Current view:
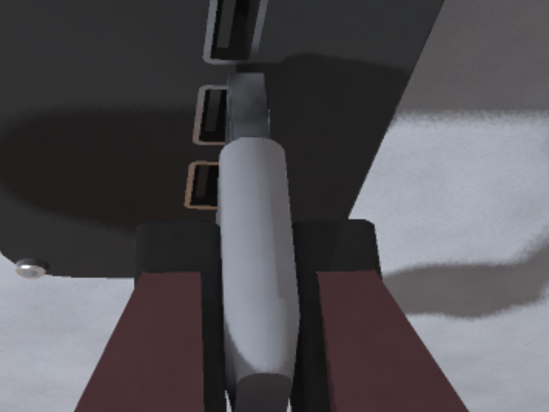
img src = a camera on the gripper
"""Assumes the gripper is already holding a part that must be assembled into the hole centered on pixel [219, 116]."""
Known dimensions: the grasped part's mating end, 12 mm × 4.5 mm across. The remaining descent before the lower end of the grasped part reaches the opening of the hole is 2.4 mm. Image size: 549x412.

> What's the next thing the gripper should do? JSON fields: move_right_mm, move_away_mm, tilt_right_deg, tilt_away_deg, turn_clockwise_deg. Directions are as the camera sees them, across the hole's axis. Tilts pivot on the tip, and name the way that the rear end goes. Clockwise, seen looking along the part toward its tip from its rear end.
{"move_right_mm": -3.2, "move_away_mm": 5.8, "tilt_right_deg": 0, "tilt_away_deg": 6, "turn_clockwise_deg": 4}
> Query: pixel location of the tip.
(244, 104)
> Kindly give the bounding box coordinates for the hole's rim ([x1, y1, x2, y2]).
[198, 88, 243, 142]
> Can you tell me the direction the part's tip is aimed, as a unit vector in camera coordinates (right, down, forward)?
[0.00, -0.75, 0.66]
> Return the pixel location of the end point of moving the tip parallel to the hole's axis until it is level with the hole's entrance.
(243, 89)
